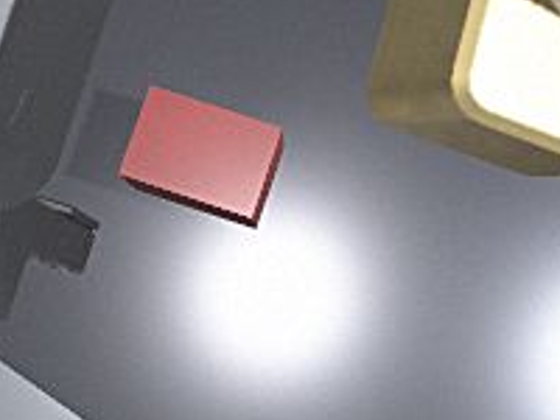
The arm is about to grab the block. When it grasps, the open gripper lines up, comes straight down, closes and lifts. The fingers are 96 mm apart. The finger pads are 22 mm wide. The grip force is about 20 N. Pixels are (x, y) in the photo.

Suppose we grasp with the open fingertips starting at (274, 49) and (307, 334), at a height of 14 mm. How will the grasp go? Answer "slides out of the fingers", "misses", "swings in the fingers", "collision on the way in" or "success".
slides out of the fingers
